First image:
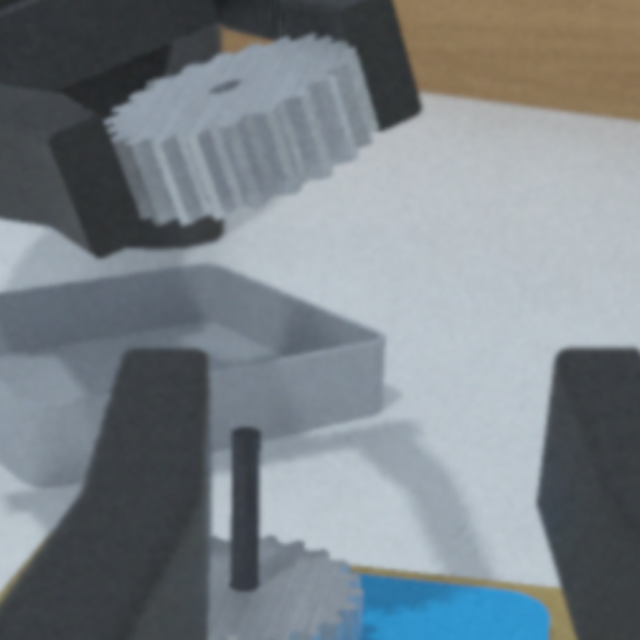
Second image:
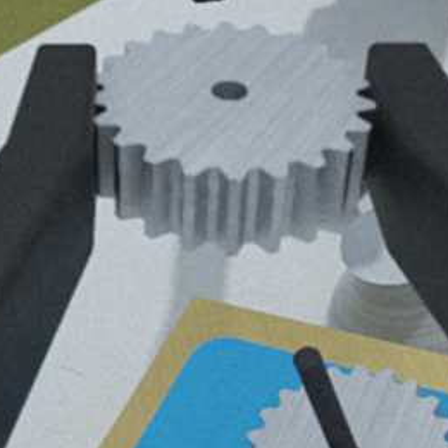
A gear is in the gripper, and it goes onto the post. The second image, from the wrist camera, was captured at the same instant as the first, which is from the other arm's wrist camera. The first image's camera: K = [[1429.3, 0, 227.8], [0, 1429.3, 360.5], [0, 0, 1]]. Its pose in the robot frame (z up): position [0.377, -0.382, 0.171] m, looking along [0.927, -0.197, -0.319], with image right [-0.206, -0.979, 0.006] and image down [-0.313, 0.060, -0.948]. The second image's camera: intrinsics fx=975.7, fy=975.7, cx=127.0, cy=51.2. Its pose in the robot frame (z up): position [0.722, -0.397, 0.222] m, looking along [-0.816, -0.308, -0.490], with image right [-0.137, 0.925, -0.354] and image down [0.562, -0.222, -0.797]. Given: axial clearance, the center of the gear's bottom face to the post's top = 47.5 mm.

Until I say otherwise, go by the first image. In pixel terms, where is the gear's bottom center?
[251, 163]
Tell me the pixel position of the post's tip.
[246, 432]
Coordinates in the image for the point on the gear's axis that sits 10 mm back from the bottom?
[232, 107]
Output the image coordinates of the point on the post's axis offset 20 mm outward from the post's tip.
[247, 322]
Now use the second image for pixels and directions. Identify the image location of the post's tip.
[306, 358]
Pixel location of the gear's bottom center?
[225, 162]
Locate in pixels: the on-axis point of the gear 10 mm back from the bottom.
[228, 110]
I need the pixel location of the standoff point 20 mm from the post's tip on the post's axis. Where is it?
[276, 283]
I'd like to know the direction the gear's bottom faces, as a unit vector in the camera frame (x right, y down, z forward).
[0.01, 0.86, 0.51]
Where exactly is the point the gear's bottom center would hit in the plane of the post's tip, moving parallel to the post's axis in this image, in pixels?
[305, 355]
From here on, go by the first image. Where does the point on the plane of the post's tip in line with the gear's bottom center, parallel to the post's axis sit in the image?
[248, 433]
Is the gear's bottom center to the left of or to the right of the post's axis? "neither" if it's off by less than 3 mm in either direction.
neither
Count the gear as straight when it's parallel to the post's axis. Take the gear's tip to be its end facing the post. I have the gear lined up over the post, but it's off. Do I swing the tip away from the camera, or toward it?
Toward the camera.
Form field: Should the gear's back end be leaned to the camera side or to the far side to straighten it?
The back end should be leaned 8° to the far side.
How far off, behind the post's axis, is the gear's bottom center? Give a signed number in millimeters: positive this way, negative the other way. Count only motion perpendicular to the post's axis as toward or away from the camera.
-1
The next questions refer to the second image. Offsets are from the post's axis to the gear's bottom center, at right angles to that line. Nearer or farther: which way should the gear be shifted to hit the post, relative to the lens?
Nearer
